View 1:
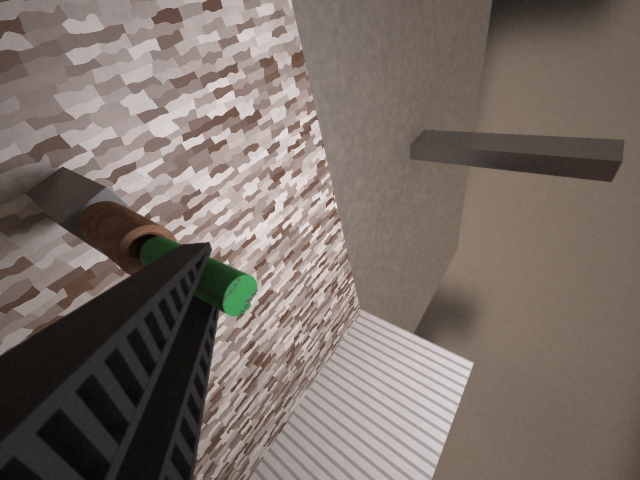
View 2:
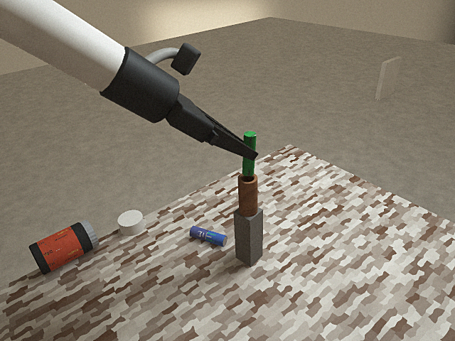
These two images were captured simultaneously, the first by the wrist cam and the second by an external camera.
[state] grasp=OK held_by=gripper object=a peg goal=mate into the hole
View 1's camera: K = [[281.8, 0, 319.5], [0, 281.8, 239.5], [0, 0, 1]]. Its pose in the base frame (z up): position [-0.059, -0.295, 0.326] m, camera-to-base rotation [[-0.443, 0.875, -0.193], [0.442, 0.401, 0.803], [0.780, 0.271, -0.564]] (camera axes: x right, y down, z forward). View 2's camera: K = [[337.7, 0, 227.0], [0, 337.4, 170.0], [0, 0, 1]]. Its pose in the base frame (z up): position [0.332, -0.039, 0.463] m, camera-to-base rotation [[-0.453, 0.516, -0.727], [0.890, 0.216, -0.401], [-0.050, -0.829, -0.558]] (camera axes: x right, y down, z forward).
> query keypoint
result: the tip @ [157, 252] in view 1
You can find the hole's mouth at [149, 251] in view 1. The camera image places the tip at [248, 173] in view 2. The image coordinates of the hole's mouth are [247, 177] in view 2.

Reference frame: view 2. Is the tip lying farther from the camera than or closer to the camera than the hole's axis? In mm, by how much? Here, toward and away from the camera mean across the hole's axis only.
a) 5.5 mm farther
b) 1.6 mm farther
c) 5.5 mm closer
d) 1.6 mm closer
b

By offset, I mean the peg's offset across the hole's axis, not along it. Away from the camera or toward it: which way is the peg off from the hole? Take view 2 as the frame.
away

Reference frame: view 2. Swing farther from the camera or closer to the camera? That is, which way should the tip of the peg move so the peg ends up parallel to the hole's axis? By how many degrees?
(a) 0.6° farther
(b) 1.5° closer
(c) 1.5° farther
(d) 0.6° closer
c

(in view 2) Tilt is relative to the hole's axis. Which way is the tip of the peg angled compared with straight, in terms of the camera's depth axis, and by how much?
Toward the camera, 1.5°

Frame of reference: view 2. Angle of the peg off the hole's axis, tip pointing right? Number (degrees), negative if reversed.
-3.5

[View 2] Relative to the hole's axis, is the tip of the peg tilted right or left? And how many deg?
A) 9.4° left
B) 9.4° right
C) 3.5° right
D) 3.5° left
D
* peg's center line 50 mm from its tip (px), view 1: [218, 283]
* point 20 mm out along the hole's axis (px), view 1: [167, 263]
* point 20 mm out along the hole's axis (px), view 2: [247, 166]
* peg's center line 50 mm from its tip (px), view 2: [249, 143]
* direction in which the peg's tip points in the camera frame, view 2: [-0.01, 0.84, 0.54]
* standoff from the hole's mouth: 7.4 mm
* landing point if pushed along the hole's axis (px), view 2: [248, 177]
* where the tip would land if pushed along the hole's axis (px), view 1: [151, 248]
